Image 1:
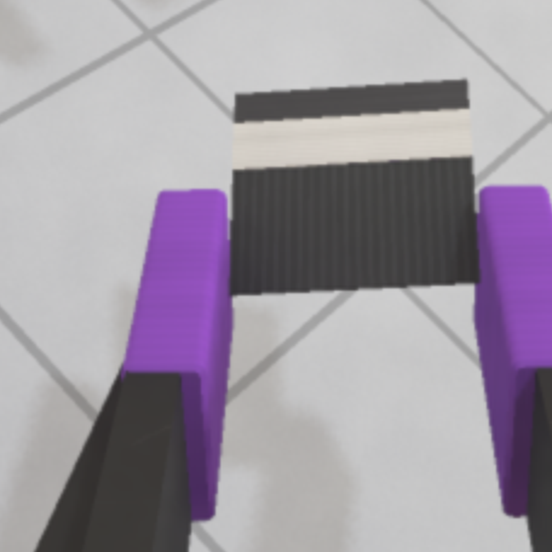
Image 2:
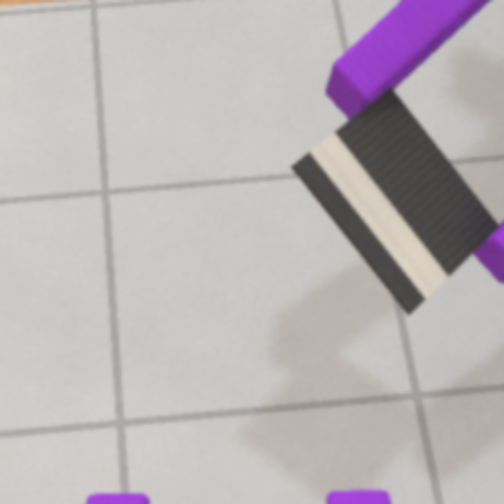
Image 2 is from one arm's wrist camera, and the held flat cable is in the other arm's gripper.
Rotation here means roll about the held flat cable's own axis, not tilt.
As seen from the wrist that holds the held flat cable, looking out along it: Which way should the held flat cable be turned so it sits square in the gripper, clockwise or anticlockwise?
Clockwise
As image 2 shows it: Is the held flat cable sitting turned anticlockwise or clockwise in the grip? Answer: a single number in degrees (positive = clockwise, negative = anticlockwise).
6
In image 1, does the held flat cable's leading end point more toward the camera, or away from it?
Away
